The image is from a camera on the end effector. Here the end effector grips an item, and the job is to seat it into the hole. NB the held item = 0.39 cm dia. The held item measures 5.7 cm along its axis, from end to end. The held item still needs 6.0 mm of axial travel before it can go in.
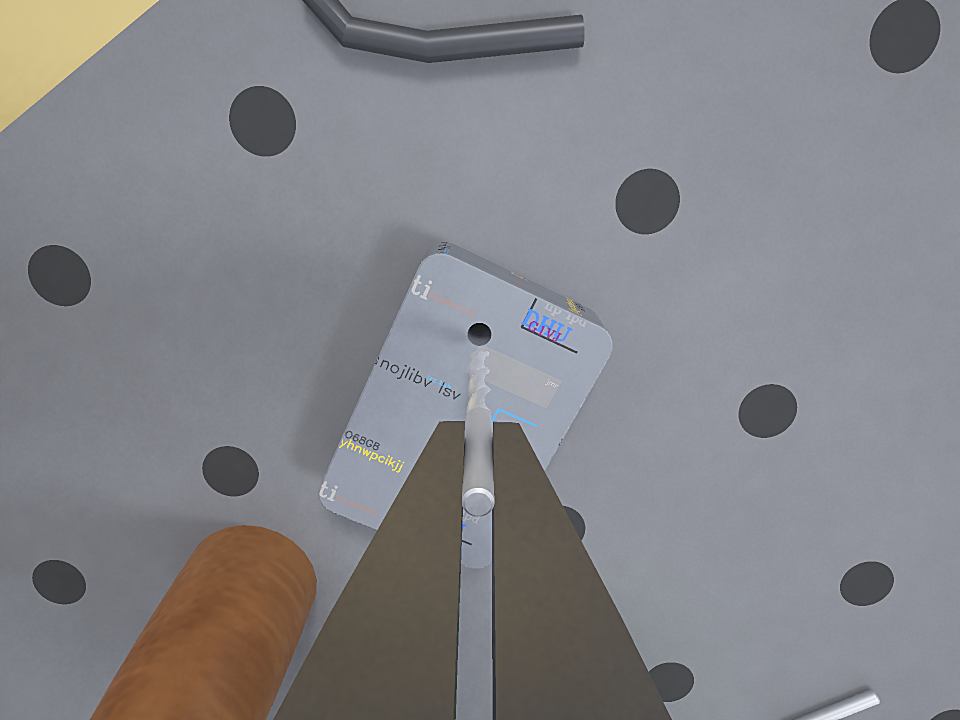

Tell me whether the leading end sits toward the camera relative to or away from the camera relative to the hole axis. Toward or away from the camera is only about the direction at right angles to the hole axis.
away
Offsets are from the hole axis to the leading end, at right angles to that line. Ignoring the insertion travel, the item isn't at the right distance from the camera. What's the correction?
Bring it closer to the camera.
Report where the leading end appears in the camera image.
[479, 354]
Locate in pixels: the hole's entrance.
[479, 334]
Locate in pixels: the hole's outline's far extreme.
[479, 345]
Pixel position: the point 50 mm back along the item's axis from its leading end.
[478, 477]
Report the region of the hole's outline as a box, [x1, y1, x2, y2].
[467, 322, 491, 345]
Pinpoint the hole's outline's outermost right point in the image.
[491, 334]
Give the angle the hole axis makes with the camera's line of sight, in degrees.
16°
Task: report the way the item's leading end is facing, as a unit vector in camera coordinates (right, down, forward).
[0.00, -0.32, 0.95]
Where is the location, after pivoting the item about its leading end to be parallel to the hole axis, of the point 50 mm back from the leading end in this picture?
[478, 477]
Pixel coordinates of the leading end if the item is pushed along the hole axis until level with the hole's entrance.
[479, 345]
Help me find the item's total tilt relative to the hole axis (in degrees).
0°
